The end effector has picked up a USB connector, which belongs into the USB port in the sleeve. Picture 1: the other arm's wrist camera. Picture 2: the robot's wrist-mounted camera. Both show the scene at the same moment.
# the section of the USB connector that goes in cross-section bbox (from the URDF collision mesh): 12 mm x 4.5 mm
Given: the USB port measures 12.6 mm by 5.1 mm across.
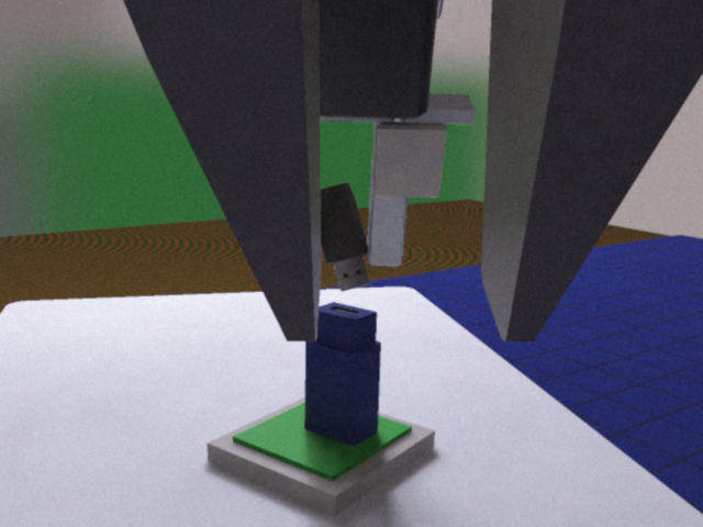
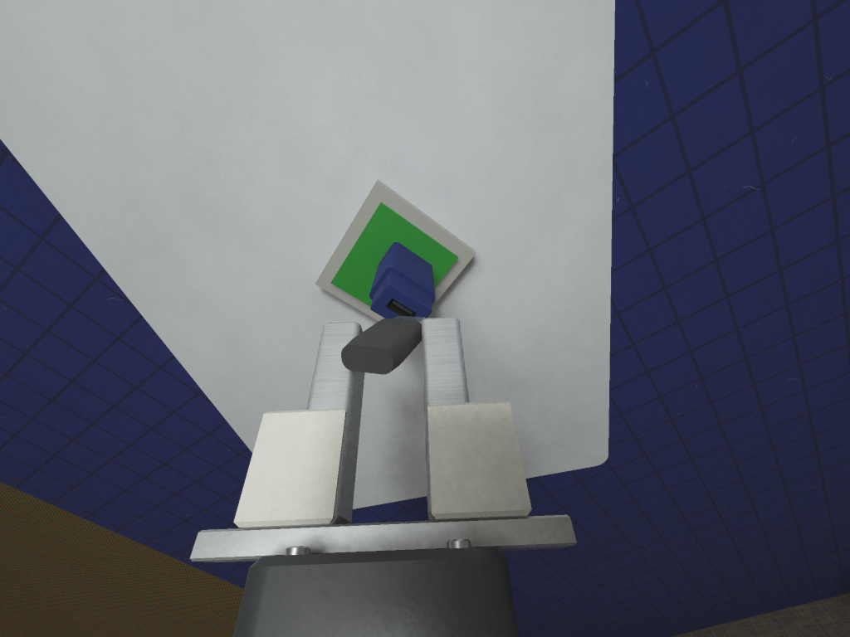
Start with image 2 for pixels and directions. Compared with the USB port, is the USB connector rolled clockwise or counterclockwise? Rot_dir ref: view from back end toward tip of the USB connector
counterclockwise
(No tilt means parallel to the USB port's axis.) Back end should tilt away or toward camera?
away
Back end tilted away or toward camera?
toward
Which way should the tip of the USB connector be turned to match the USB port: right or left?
Left
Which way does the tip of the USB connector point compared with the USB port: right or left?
Right
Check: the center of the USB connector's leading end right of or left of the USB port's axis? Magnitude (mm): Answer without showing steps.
4.4 mm right
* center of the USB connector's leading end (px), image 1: (355, 287)
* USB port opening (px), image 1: (344, 310)
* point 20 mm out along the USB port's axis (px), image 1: (345, 261)
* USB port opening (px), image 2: (401, 310)
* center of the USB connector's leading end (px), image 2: (411, 321)
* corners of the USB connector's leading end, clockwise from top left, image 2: (396, 315), (425, 317), (425, 328), (397, 326)
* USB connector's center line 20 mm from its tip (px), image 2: (393, 337)
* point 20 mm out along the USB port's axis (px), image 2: (398, 335)
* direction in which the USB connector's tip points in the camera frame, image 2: [0.27, -0.26, 0.93]
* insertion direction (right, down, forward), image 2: [-0.02, -0.49, 0.87]
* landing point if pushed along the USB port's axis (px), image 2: (411, 310)
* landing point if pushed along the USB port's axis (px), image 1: (355, 310)
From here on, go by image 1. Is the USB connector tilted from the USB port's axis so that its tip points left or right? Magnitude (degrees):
16.6° right
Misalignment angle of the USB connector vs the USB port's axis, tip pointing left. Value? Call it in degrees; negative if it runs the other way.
-16.6
